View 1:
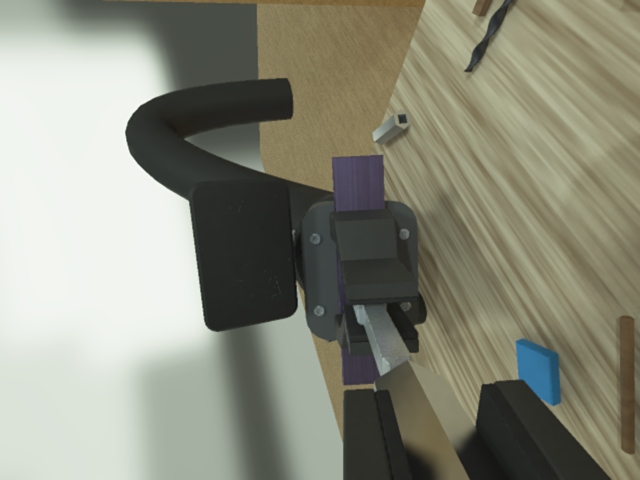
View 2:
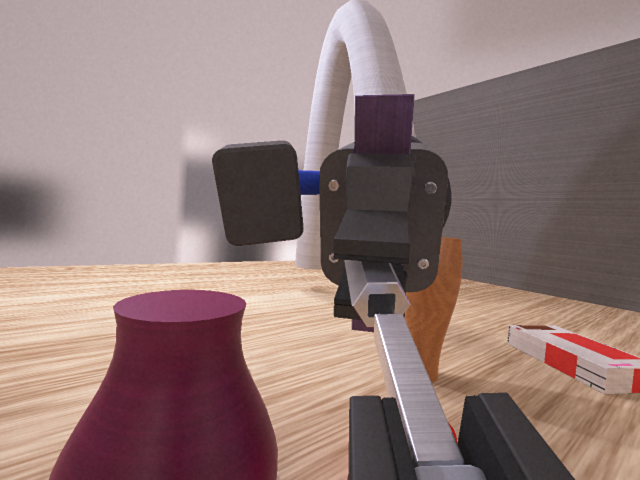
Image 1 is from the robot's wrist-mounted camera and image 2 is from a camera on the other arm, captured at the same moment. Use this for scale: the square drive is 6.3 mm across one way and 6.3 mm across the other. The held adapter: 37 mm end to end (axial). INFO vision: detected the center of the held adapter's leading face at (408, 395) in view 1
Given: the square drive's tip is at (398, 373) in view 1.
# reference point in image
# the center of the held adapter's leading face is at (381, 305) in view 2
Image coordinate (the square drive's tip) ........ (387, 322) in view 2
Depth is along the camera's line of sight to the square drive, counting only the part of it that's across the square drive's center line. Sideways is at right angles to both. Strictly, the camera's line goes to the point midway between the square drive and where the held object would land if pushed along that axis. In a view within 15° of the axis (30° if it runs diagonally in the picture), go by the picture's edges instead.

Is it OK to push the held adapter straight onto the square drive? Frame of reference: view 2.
Yes. It's lined up and straight, so slide it straight on.
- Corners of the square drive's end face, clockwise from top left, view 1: (386, 362), (410, 361), (411, 384), (386, 385)
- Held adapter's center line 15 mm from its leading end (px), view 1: (436, 461)
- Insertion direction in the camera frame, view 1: [-0.02, -0.14, 0.99]
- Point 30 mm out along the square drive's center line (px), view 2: (368, 267)
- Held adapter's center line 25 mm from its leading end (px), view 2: (367, 264)
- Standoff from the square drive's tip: 7.3 mm
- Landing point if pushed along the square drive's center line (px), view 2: (387, 322)
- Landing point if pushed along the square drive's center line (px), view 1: (398, 373)
